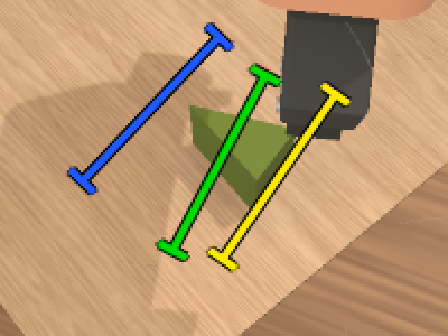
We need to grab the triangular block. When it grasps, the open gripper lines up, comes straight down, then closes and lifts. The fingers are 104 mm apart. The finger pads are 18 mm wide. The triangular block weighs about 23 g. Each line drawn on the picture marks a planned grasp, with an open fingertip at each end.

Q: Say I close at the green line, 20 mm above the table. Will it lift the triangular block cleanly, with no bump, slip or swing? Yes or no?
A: Yes
